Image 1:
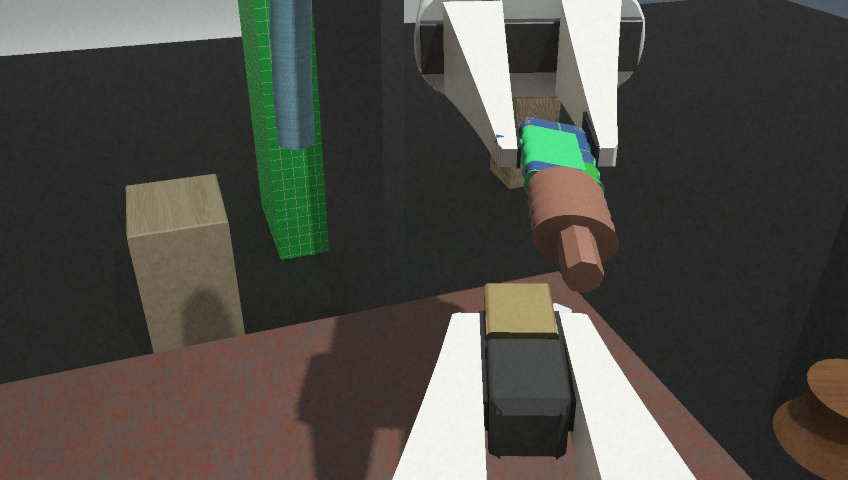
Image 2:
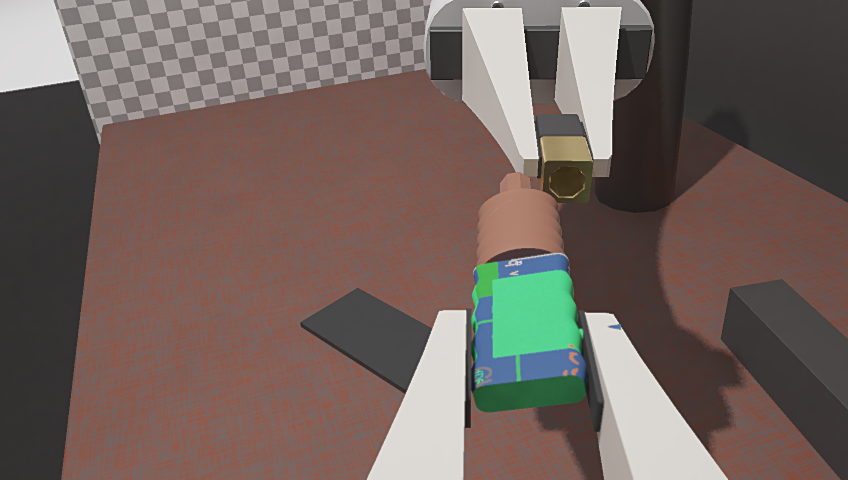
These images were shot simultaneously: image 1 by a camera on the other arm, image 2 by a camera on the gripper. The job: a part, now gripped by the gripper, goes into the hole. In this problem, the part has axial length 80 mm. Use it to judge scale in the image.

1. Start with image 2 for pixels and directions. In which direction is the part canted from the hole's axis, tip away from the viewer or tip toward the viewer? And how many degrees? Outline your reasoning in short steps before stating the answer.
Tip at (515, 185)
50 mm back along its center line: (522, 294)
If it were straight, that would be at (527, 296)
The difference has a component of 3.1 px toward the viewer
At about 3.83 px/mm, that's 3.1 / 3.83 = 0.8 mm
Its rear end leans asin(0.8 / 50) = 1° that way, so its tip points away from the viewer
Answer: 1° away

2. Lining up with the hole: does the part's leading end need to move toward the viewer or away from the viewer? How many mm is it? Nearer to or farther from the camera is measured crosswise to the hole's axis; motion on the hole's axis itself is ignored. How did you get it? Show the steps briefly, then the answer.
Image 2: tip at (515, 185), hole at (567, 182)
Image 1: tip at (583, 277), hole at (515, 310)
Let g be the gap along the axis, d the offset away from image 2's camera, and s the offset to the right in image 2
s ≈ -13.8 mm
In image 2 it looks -2.3 mm out along the axis: 0.48 g + 0.88 d + 0.06 s = -2.3
In image 1 it looks 5.5 mm out along the axis: 0.59 g - 0.76 d + 0.26 s = 5.5
Solving: g = 7.8 mm, d = -5.9 mm
Answer: 5.9 mm away

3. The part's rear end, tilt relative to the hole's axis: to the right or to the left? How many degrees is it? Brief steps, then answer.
Tip at (515, 185)
50 mm back along its center line: (522, 294)
If it were straight, that would be at (527, 296)
The difference has a component of 4.1 px to the left
At about 4.78 px/mm, that's 4.1 / 4.78 = 0.9 mm
Its rear end leans asin(0.9 / 50) = 1° that way, so its tip points to the right
Answer: 1° left

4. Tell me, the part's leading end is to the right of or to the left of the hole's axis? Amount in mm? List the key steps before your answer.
Tip at (515, 185), hole at (567, 182)
Gap along the axis ≈ 7.8 mm
Pushed straight in, it lands at (514, 172)
Its miss has a component of 50.3 px to the left
Scale that way ≈ 3.64 px/mm
Offset = 50.3 / 3.64 = 13.8 mm
Answer: 13.8 mm left
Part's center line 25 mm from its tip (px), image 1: (570, 219)
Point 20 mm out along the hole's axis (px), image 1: (510, 258)
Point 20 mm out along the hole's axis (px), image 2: (575, 218)
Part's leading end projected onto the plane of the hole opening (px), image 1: (589, 298)

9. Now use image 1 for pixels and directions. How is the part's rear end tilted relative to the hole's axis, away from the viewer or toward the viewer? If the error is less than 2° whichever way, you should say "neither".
neither

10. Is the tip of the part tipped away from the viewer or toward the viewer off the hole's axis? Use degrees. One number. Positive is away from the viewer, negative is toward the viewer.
0
